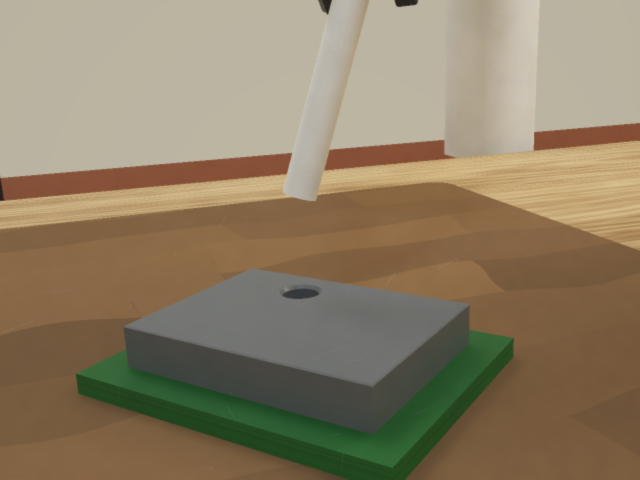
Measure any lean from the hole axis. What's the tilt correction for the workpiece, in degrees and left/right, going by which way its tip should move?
17° right

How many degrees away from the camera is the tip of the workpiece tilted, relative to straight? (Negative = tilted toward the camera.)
-3°

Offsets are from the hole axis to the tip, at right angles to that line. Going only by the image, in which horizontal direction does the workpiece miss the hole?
Rightward
